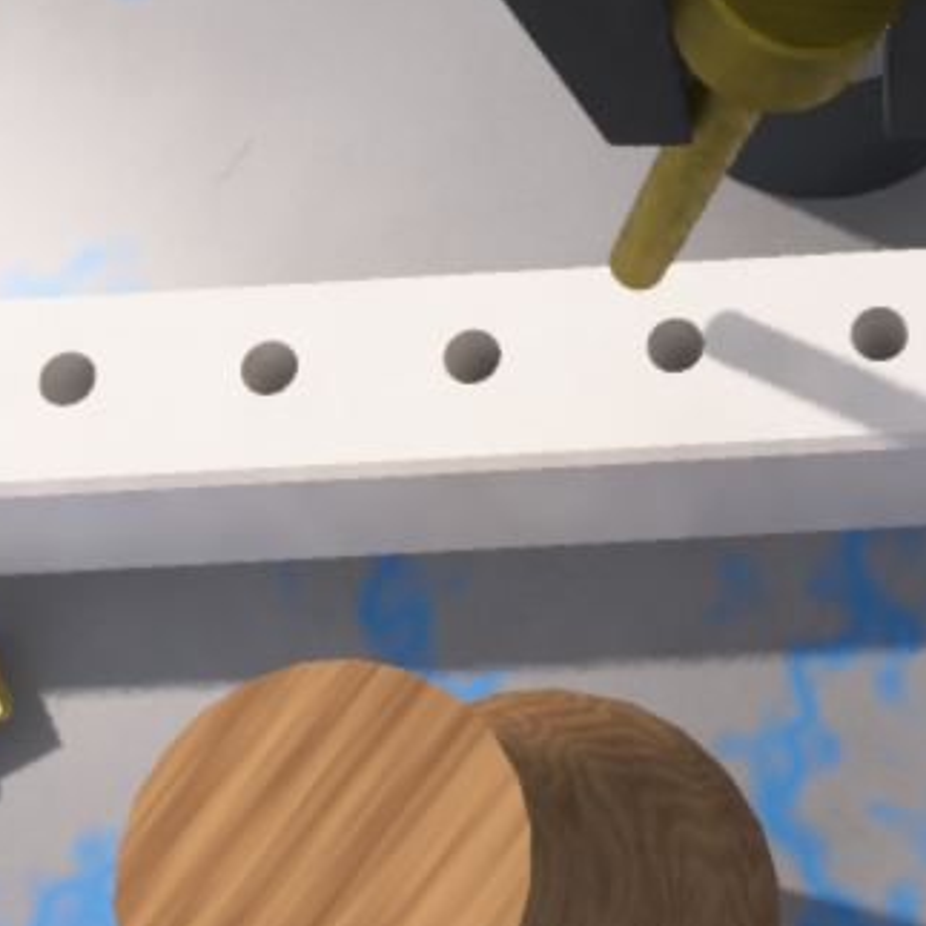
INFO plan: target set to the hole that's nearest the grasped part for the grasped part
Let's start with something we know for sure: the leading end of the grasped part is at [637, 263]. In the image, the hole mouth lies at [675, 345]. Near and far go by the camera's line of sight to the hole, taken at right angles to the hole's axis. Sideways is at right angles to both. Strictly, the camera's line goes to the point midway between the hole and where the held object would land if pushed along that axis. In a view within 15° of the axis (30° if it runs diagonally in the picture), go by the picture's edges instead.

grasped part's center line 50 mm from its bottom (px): [730, 89]
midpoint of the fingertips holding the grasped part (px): [787, 110]
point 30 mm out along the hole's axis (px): [626, 234]
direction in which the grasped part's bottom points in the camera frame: [-0.28, 0.20, 0.94]
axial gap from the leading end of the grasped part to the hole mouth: 9.9 mm
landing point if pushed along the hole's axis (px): [652, 298]
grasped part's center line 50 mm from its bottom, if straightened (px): [527, 19]
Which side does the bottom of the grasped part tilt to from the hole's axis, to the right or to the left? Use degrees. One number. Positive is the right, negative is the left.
-13.7
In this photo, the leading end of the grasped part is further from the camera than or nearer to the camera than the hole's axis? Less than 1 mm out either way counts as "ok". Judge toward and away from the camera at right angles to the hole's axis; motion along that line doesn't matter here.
further
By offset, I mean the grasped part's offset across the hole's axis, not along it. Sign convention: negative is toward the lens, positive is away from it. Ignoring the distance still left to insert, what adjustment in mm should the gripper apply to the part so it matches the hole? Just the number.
-5.8
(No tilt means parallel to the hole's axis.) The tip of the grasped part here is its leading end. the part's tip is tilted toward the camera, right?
no
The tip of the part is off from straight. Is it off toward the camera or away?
away
